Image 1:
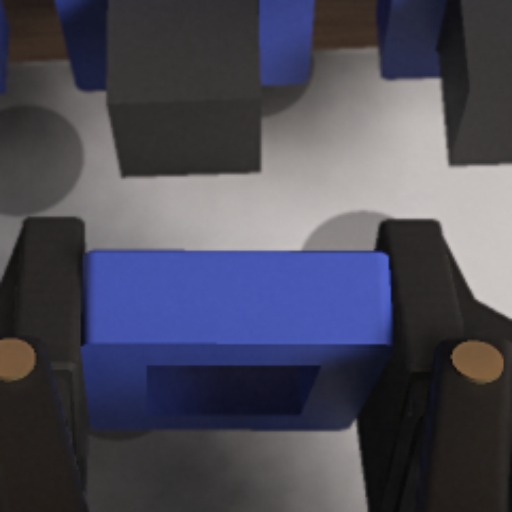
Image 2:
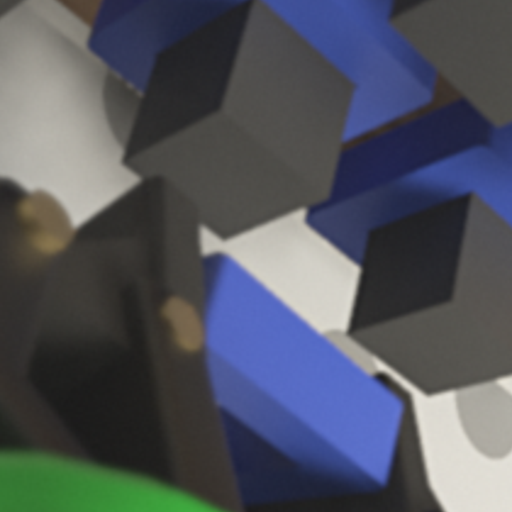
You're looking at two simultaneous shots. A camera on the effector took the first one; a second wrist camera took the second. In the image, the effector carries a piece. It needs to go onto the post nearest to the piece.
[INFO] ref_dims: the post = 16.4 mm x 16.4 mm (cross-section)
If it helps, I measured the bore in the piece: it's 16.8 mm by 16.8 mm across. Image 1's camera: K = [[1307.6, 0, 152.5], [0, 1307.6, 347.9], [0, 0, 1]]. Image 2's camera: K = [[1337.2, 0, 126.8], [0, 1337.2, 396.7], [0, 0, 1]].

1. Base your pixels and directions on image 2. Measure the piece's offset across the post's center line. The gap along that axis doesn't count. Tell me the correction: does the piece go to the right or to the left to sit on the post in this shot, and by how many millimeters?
To the left, 4 millimeters
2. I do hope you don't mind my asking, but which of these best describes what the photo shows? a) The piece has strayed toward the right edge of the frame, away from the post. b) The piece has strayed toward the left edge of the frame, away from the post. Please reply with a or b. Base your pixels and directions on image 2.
a
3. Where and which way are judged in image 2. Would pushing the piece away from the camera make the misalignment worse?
Yes
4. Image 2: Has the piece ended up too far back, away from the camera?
Yes
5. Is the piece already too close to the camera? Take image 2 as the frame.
No
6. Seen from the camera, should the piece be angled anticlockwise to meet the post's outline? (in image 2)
Yes
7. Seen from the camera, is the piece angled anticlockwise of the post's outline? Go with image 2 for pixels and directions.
No
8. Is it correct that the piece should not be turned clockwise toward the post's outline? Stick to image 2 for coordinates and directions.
Yes
